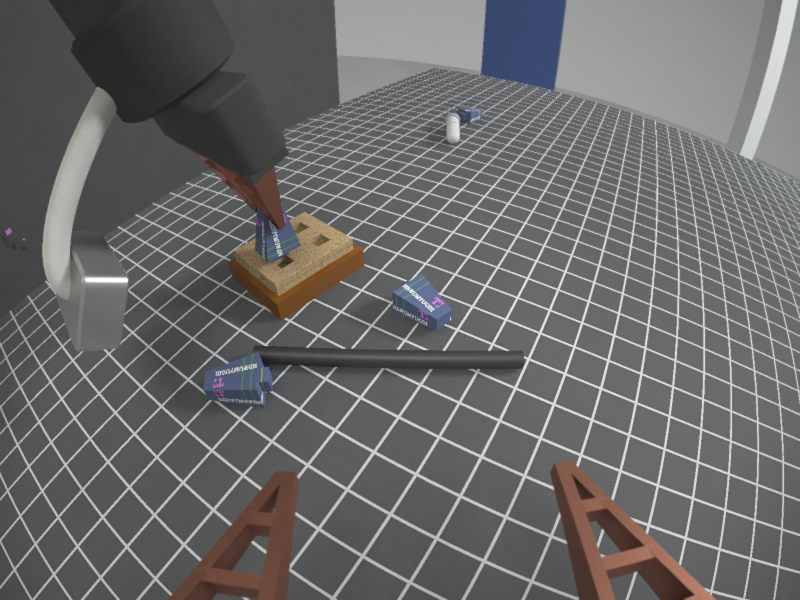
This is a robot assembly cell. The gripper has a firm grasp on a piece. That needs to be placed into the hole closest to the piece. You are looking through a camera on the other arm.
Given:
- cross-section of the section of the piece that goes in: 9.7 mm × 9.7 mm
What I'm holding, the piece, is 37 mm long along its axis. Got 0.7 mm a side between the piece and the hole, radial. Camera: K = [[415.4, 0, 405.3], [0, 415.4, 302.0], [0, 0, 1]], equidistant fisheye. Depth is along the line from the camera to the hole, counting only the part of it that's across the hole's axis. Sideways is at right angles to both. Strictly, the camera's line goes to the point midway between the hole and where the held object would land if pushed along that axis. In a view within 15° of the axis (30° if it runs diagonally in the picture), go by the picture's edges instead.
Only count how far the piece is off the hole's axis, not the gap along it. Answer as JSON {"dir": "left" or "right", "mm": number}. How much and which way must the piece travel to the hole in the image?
{"dir": "right", "mm": 1.5}

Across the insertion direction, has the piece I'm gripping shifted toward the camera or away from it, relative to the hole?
It has shifted away from the camera.

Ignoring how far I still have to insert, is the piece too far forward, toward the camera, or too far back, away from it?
It's too far back.
